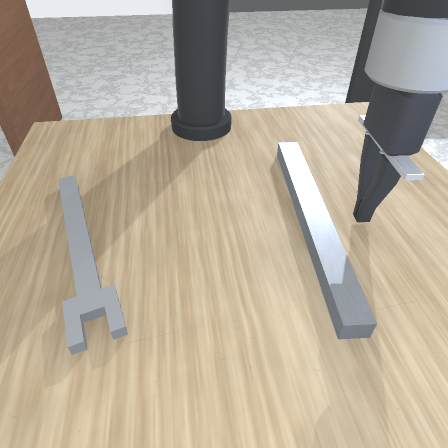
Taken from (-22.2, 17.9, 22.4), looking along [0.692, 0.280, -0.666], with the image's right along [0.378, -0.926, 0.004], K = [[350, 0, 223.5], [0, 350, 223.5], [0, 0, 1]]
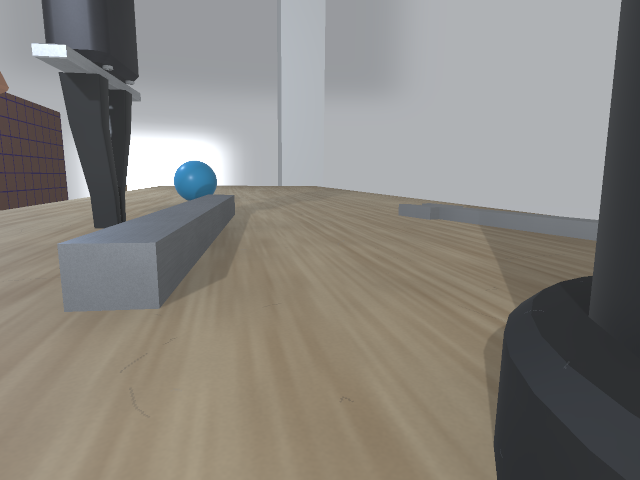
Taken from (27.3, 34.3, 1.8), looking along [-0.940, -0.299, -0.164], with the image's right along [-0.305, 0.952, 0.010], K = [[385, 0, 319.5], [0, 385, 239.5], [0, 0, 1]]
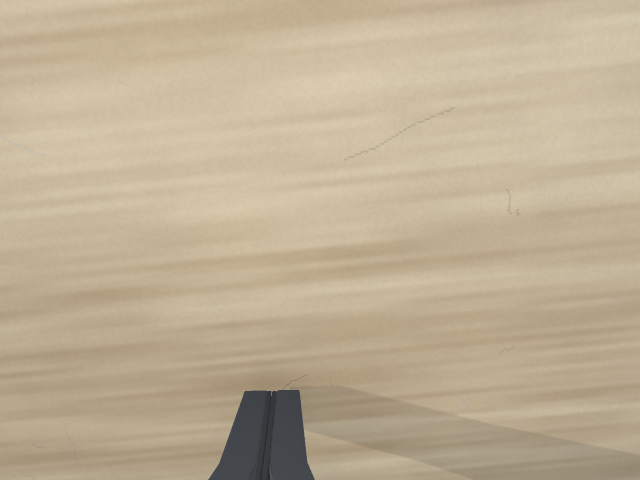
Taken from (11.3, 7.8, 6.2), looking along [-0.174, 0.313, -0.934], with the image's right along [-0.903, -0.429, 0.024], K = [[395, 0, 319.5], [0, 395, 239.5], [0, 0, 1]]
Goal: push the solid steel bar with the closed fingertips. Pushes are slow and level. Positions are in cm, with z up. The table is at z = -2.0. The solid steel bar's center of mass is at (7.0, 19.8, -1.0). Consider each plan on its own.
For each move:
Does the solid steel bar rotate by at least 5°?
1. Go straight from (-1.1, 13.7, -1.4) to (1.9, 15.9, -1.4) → No
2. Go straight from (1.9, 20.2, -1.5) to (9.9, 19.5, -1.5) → No
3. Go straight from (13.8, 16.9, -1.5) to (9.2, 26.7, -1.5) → Yes
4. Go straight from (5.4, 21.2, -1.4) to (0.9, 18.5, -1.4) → No
